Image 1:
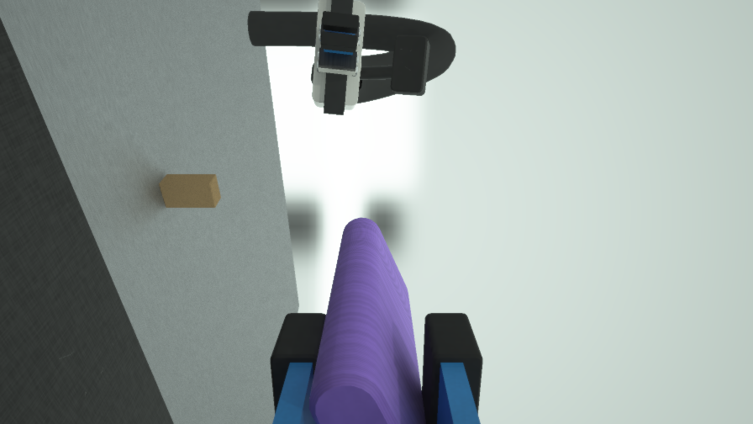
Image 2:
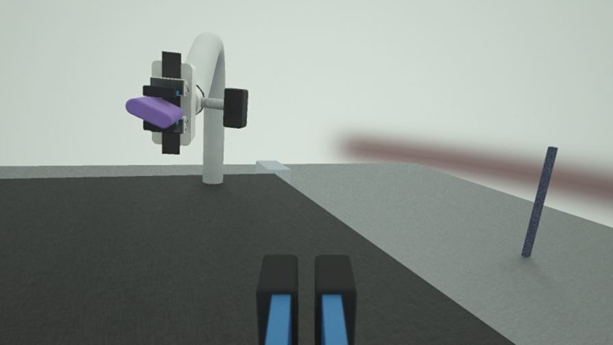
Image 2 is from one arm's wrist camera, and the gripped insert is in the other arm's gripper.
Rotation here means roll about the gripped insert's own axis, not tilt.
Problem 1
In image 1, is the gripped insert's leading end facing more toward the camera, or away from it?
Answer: away

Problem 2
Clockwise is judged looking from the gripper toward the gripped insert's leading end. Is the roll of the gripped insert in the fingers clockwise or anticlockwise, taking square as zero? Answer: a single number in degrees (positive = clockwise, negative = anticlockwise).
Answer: -24

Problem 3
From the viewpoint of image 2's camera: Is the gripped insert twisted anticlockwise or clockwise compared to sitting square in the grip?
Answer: clockwise

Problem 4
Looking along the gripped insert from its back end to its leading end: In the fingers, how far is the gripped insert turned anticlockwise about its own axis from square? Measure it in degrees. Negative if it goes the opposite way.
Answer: 24

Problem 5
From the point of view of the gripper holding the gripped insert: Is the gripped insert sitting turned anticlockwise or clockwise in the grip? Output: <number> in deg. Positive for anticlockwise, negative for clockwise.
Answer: 24
